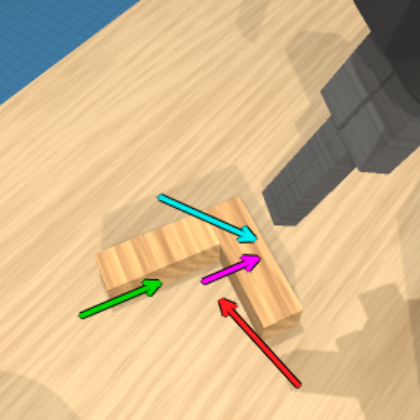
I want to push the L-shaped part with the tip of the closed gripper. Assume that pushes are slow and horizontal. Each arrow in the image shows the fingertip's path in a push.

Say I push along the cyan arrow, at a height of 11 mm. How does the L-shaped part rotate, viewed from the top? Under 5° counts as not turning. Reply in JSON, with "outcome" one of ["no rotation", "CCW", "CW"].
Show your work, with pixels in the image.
The push goes from (160, 197) to (253, 238).
In the image, it goes mostly right.
The center of mass is at (207, 262).
The push's line passes above the center of mass.
Pushing right, above the center of mass, turns it clockwise.
Answer: {"outcome": "CW"}
